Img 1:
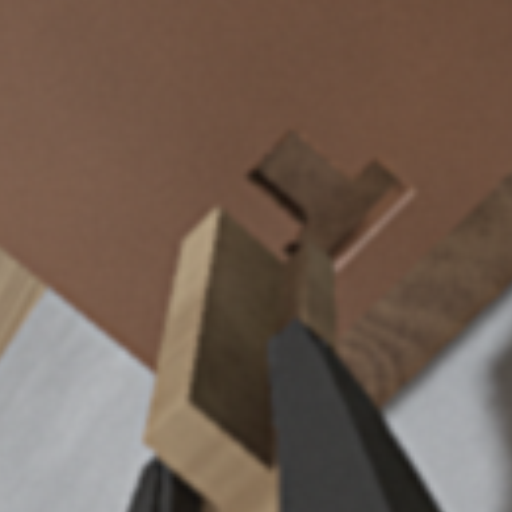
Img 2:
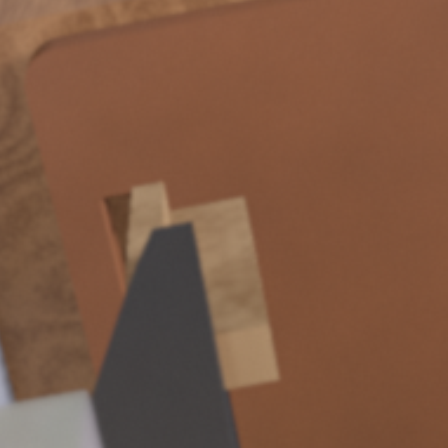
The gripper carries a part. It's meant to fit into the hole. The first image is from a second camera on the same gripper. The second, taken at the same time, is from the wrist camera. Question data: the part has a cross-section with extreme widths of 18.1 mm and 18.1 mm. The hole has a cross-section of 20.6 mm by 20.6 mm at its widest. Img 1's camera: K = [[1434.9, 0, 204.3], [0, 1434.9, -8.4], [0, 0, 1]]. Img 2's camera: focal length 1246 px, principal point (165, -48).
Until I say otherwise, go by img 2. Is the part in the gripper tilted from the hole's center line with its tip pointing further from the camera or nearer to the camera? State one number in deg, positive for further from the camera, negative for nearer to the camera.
5.9
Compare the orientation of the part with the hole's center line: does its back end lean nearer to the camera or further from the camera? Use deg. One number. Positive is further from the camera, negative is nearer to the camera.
-5.9
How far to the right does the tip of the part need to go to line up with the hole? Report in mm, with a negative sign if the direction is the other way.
-4.6
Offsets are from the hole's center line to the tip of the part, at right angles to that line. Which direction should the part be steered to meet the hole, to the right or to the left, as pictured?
It should be steered to the left.
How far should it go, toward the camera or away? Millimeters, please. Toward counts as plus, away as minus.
-11.4 mm
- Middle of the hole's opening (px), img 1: (319, 195)
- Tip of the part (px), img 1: (247, 262)
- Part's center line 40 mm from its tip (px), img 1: (228, 423)
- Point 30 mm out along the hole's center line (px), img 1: (337, 279)
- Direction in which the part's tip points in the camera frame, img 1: [0.08, -0.30, 0.95]
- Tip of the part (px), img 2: (195, 228)
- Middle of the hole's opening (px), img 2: (169, 240)
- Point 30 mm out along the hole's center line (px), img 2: (169, 327)
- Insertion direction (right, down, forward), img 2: [0.01, -0.24, 0.97]
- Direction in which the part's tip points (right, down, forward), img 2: [0.00, -0.14, 0.99]
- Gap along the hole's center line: 18.0 mm
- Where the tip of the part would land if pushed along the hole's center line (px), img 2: (193, 183)
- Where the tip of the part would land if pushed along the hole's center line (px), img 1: (243, 214)
